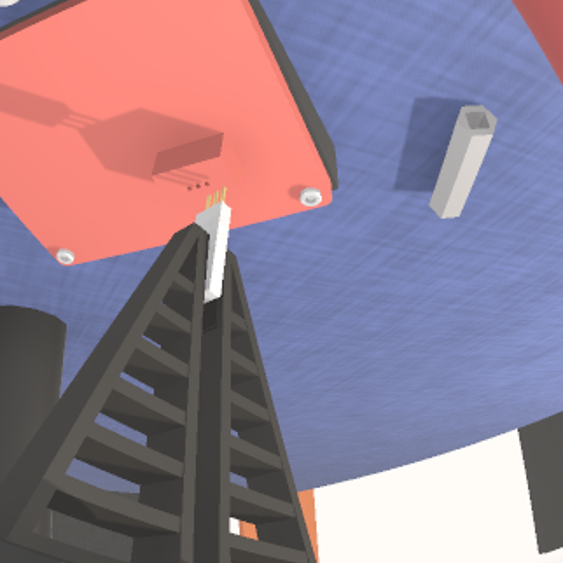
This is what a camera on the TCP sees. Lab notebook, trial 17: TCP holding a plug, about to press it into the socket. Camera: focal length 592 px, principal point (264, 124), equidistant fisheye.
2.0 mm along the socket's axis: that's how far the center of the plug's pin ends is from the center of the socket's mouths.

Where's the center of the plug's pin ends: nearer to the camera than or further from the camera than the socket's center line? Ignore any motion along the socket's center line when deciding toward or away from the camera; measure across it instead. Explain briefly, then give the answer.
Leading end at (216, 192), socket at (197, 186)
Gap along the axis ≈ 2.0 mm
Pushed straight in, it lands at (217, 186)
Its miss has a component of 3.1 px nearer to the camera
Scale that way ≈ 2.71 px/mm
Offset = 3.1 / 2.71 = 1.1 mm
Final answer: Nearer
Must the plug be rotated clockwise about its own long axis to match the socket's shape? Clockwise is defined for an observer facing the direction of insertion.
Yes
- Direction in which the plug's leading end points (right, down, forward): [0.05, -0.58, 0.81]
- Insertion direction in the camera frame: [0.04, -0.61, 0.79]
